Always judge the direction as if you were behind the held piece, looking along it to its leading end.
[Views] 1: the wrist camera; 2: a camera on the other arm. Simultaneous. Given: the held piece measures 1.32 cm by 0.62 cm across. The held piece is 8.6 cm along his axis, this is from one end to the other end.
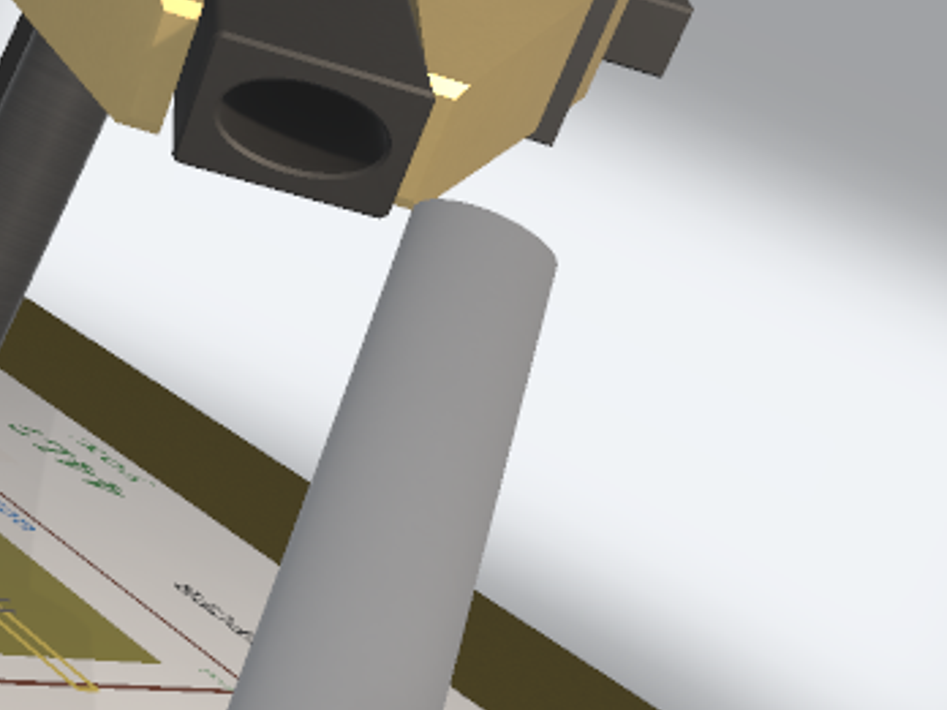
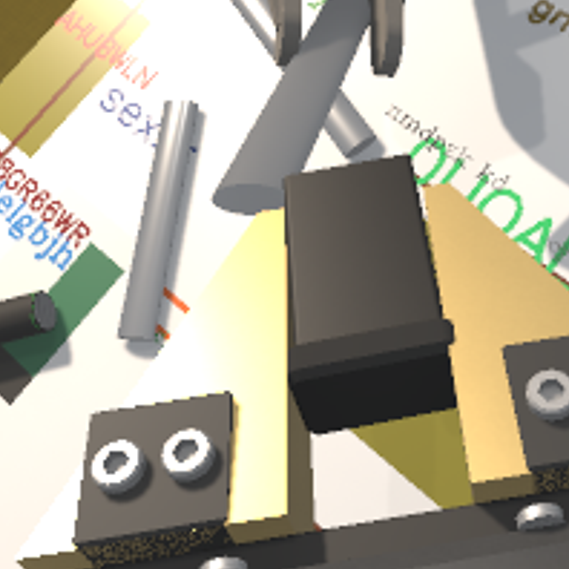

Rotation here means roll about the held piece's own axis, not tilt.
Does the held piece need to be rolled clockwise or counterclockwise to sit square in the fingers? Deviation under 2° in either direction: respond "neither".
counterclockwise
